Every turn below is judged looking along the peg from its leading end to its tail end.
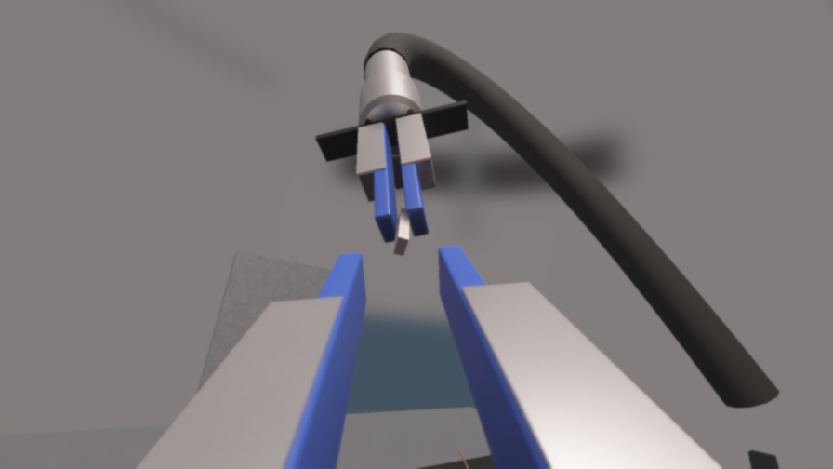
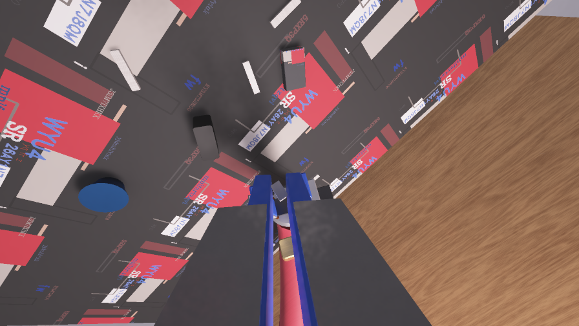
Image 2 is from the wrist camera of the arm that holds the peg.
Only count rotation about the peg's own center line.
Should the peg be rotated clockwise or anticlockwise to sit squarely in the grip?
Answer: anticlockwise

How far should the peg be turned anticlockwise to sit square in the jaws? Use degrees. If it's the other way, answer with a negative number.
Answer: 29
